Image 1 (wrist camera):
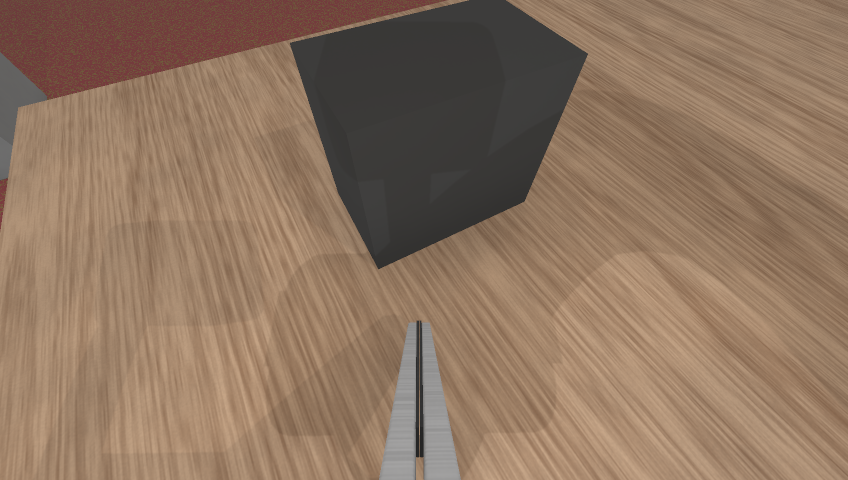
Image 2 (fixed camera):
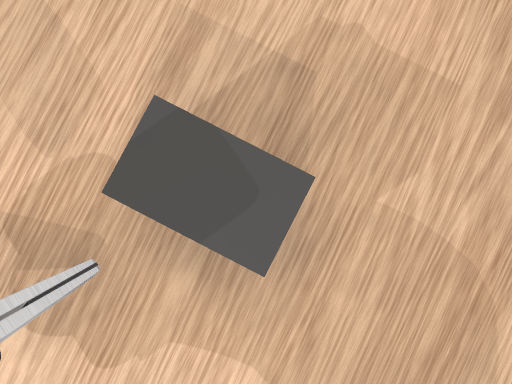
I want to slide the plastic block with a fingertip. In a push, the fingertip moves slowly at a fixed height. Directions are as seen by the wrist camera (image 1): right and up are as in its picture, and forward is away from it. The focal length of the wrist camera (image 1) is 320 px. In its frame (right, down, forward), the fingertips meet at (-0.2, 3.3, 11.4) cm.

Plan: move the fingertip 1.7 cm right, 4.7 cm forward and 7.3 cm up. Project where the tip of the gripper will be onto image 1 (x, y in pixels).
(454, 159)

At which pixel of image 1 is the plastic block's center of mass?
(433, 140)

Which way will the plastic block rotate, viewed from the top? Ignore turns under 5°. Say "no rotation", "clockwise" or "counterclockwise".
counterclockwise

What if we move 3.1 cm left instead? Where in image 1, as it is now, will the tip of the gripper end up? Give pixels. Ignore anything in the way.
(332, 332)

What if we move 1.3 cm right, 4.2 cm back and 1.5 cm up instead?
(471, 319)

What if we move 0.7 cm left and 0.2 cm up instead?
(398, 325)
